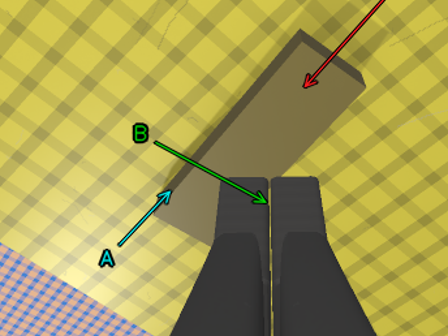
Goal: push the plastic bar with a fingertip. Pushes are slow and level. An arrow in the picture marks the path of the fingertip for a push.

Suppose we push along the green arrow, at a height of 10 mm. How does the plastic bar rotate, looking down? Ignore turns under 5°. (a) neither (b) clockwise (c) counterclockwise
c
